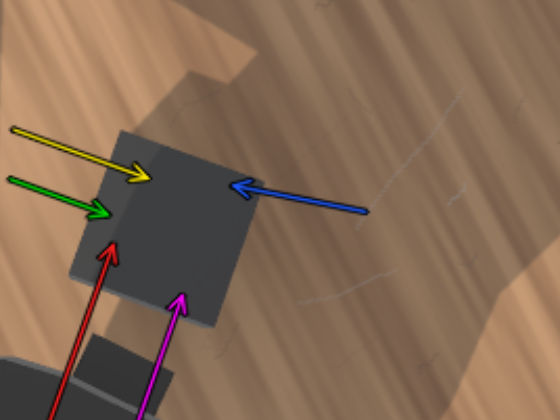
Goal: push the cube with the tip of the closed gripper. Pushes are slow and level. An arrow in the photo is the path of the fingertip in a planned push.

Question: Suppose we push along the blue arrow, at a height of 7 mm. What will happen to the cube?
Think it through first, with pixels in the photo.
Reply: The push goes from (365, 211) to (233, 185).
In the photo, it goes mostly left.
The center of mass is at (163, 232).
The push's line passes above the center of mass.
Pushing left, above the center of mass, turns it counterclockwise.
Answer: It slides, and turns counterclockwise by about 20° (seen from above).
